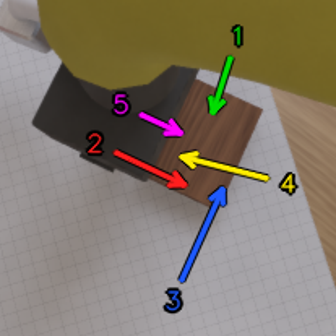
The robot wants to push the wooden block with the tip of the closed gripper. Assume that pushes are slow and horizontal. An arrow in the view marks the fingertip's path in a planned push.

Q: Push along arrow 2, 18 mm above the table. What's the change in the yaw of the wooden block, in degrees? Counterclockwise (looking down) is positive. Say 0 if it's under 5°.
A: 34

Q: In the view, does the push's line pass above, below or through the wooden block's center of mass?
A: Below it

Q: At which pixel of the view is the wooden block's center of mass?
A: (202, 144)

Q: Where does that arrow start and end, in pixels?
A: From (116, 152) to (184, 184)
